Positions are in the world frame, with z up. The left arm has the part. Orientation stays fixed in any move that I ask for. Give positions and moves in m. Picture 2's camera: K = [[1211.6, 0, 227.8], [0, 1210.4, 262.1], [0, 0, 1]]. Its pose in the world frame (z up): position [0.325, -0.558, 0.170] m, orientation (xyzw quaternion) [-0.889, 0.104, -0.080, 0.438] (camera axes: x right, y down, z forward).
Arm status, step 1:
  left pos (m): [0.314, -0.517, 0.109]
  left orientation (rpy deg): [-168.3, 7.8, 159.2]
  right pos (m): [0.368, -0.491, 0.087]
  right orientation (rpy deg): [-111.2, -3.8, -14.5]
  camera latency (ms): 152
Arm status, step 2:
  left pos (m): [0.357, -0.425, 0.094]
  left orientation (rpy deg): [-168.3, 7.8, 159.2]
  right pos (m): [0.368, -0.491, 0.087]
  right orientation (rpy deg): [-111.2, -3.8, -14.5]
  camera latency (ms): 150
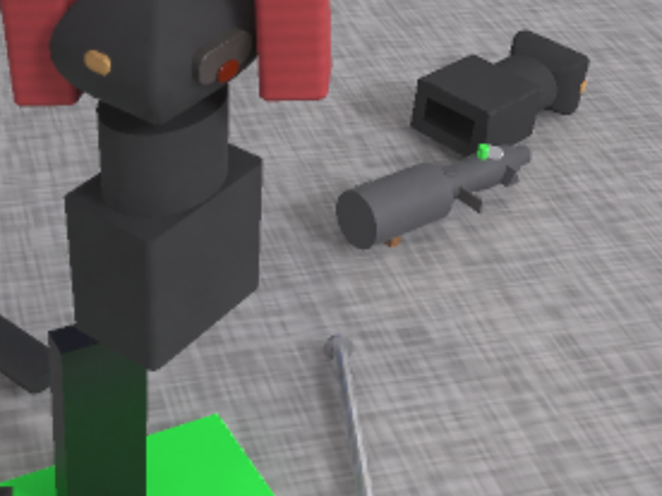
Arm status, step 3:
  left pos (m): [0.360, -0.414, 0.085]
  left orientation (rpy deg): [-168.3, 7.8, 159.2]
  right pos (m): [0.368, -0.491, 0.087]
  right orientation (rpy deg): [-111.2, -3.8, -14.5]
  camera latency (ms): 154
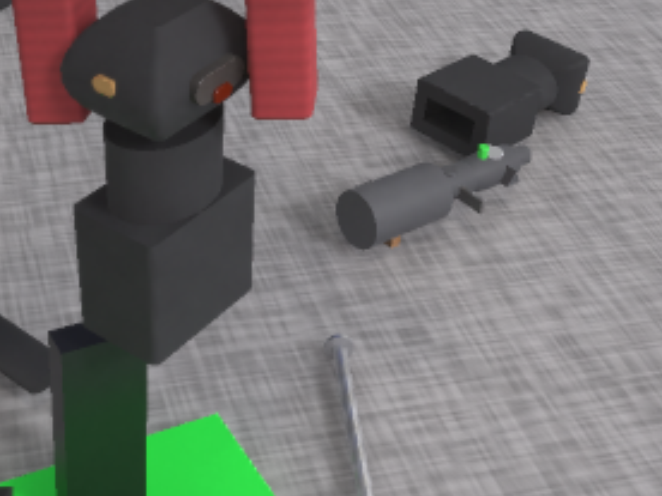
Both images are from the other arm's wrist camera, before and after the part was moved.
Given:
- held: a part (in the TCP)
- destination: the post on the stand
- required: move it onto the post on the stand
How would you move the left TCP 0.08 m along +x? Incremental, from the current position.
[0.080, 0.000, 0.000]
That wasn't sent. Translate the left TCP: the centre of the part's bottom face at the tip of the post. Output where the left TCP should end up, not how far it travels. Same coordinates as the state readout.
[0.349, -0.413, 0.081]
